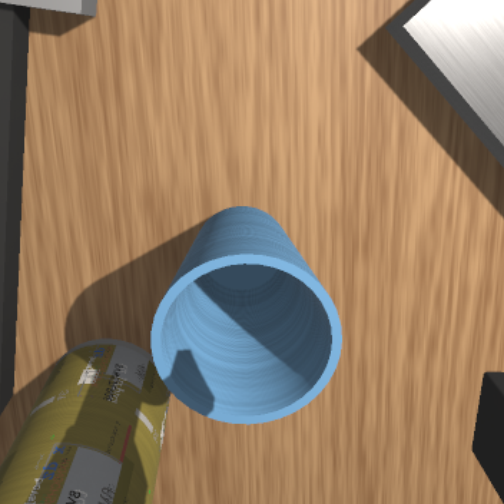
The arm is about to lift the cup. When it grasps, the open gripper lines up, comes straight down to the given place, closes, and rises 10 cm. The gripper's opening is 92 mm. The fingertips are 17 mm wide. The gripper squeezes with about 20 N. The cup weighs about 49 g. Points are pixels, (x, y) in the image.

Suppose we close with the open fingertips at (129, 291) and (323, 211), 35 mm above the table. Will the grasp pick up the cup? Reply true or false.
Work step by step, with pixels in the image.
Way in: clear.
The fingers overlap it by 46 mm from their tips.
Width at the pads: 63 mm
Once gripped, the pads press on it about 10° from head-on.
Weight: about 49 g
Center of mass: (243, 286), 17 mm horizontally from the middle of where it's gripped
The pads can hold that.
Answer: true
